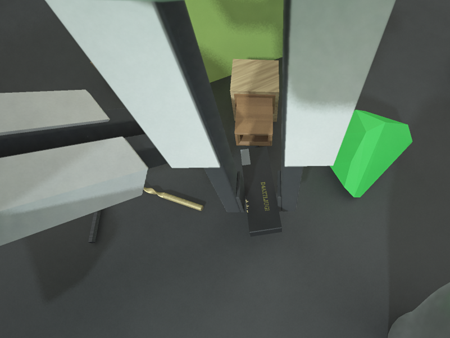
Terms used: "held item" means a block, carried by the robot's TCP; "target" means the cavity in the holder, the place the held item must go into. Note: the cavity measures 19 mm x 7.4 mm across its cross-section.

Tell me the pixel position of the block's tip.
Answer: (254, 150)

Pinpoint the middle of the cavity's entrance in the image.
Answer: (253, 140)

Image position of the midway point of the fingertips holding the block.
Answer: (261, 199)

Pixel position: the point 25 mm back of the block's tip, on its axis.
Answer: (258, 181)

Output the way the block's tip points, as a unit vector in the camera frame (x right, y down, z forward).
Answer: [-0.15, -0.83, 0.53]

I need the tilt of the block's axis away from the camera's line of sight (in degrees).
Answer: 47

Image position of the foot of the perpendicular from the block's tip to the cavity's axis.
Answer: (253, 154)

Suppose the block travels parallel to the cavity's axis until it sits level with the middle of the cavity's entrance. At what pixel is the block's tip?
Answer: (254, 136)

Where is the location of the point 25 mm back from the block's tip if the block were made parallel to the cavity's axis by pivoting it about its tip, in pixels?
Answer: (253, 185)

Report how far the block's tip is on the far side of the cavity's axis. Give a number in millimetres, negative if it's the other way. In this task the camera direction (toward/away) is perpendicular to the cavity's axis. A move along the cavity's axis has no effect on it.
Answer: -4.2

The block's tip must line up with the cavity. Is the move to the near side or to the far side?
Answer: Far side

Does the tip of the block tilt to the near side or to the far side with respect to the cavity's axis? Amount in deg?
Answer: 9 degrees to the far side

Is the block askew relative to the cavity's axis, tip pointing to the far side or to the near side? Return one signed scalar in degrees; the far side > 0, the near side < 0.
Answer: 9
